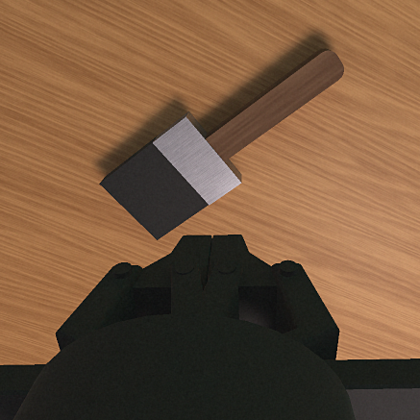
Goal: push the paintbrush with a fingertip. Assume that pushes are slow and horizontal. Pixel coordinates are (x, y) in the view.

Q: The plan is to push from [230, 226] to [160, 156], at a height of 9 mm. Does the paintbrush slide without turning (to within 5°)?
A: No
